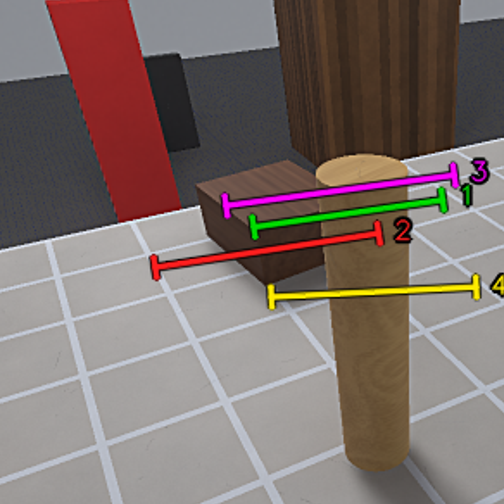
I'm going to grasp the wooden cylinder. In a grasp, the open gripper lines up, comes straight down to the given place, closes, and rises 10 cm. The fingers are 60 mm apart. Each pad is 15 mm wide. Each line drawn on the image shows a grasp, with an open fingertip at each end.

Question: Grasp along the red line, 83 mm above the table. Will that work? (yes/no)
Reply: no
